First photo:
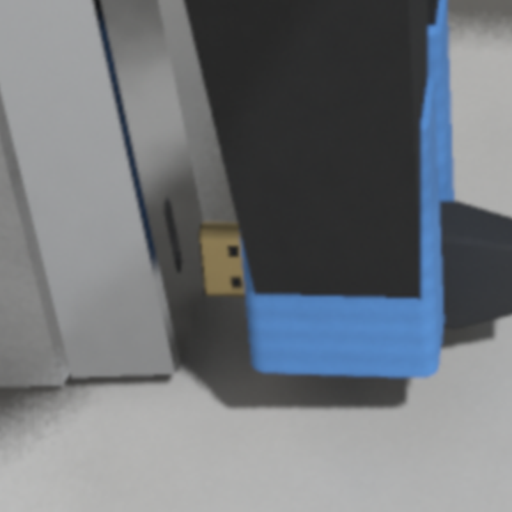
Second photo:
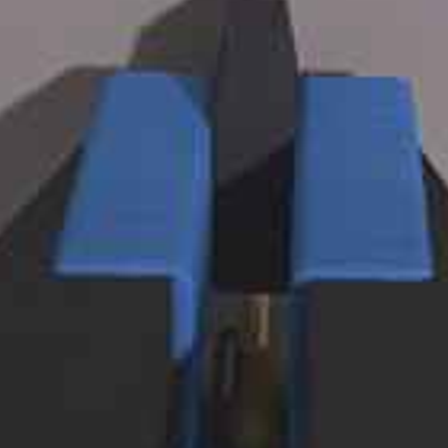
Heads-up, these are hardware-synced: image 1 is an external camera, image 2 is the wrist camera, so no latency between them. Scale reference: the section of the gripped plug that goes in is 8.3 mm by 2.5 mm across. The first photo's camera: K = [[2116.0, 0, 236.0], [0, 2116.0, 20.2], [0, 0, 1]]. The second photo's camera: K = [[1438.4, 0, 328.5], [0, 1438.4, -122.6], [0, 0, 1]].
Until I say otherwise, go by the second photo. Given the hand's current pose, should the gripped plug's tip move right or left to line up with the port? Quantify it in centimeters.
0.2 cm left
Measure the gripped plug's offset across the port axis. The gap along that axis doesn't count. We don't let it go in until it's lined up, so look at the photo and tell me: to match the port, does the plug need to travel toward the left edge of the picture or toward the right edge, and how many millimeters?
Toward the left edge, 2 mm
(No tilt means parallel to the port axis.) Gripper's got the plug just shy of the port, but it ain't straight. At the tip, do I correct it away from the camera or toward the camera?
Away
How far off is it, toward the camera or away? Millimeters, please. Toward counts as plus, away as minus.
-2 mm
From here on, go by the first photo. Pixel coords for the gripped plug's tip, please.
(203, 258)
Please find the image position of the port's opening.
(173, 234)
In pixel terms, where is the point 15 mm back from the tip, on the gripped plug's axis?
(356, 262)
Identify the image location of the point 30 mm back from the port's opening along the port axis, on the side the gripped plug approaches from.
(476, 219)
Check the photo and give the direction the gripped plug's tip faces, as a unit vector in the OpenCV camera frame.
[-0.99, 0.00, 0.17]
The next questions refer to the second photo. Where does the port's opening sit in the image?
(229, 361)
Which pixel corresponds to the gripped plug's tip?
(253, 322)
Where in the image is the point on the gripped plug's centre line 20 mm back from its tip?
(255, 130)
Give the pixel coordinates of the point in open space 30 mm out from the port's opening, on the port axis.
(230, 86)
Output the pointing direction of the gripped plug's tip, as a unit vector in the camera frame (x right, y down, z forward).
[-0.03, 0.93, 0.37]
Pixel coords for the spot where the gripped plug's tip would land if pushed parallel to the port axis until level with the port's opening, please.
(253, 348)
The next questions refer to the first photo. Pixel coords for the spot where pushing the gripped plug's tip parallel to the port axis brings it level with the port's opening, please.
(172, 260)
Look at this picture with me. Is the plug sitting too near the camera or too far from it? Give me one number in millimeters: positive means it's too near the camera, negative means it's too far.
+1 mm
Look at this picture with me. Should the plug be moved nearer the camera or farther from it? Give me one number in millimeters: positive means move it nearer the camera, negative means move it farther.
-1 mm
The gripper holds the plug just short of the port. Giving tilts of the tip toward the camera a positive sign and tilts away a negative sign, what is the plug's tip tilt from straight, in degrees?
+3°
